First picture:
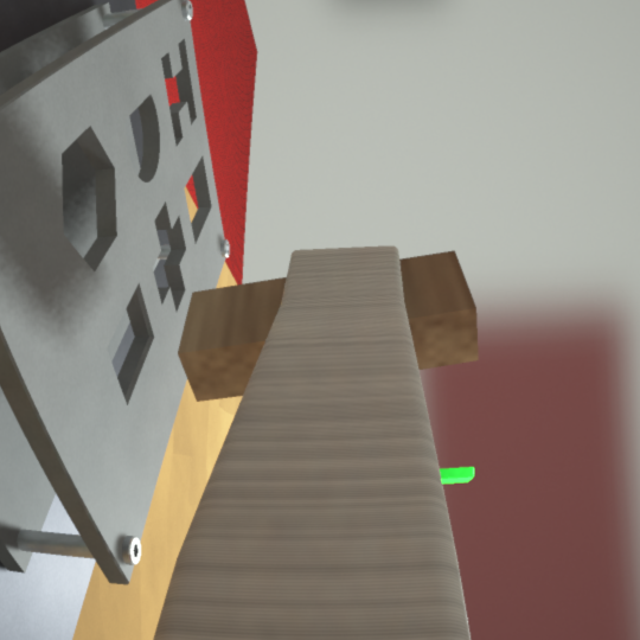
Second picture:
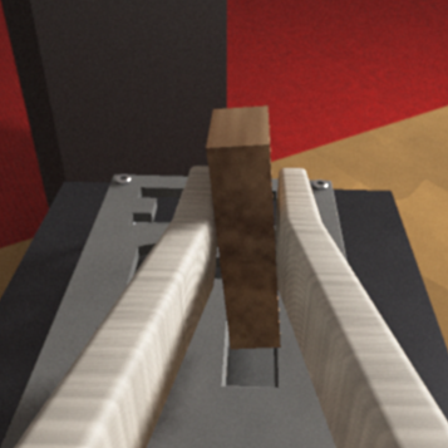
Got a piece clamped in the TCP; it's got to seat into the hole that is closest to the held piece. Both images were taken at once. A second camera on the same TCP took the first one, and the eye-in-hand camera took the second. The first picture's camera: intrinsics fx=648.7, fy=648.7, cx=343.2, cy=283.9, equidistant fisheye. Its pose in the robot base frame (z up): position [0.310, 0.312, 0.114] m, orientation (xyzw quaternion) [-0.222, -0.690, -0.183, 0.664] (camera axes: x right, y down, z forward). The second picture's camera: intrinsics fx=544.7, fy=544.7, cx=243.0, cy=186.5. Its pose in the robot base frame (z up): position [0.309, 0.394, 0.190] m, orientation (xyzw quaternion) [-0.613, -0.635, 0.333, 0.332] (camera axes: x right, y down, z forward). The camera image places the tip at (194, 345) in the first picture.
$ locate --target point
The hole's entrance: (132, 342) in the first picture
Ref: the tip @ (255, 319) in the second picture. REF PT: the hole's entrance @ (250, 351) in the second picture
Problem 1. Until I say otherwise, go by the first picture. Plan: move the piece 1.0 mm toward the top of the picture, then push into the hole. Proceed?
Not yet. Swing the piece's back end 7° toward the bottom of the picture, pivoting on its tip. Then make that move, and guide it straight in.
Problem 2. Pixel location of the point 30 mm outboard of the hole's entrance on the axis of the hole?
(265, 338)
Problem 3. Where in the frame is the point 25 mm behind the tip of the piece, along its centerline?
(307, 328)
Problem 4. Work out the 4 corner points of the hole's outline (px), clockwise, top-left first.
(138, 287), (152, 336), (127, 400), (109, 349)
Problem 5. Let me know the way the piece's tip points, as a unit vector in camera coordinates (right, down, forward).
[-0.99, 0.16, 0.04]
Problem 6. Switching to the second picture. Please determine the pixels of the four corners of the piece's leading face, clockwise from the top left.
(233, 294), (278, 292), (280, 347), (230, 349)
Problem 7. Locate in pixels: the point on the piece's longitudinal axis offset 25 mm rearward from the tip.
(249, 246)
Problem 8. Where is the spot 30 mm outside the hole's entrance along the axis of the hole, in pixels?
(253, 276)
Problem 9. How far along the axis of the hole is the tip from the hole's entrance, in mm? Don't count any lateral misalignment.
14.2 mm
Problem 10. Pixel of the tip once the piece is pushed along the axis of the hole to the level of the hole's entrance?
(254, 352)
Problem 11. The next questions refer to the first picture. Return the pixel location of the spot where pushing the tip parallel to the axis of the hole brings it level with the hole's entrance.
(133, 346)
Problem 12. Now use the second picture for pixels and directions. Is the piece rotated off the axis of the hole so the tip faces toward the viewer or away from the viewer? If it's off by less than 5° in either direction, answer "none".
none
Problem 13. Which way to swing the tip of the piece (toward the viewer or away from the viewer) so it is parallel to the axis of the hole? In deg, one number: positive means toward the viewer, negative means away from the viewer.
-4
